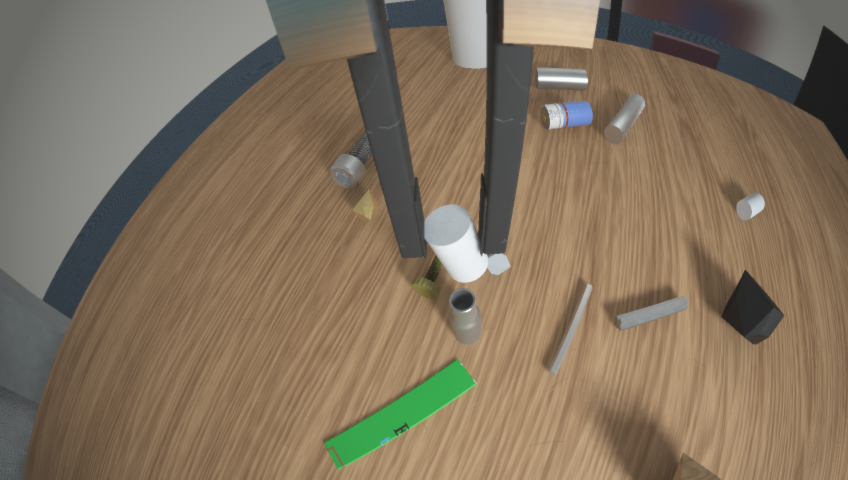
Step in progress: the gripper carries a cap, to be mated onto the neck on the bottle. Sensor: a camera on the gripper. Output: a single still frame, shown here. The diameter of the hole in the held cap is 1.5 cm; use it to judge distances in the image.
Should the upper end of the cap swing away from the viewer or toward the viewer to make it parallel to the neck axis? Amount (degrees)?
1 degree toward
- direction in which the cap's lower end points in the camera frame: [0.37, 0.53, 0.76]
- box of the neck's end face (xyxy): [449, 287, 475, 312]
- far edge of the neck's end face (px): (460, 288)
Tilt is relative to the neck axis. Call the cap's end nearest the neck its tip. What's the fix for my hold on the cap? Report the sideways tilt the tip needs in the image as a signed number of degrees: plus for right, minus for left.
-12°
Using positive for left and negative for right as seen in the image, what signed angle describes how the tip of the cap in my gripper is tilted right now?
-12°
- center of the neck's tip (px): (462, 299)
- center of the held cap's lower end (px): (467, 263)
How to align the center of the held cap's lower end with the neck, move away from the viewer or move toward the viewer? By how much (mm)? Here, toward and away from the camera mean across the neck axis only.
6.6 mm toward
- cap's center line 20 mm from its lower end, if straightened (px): (464, 238)
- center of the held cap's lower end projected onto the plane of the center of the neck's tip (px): (470, 287)
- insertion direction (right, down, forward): [0.17, 0.56, 0.81]
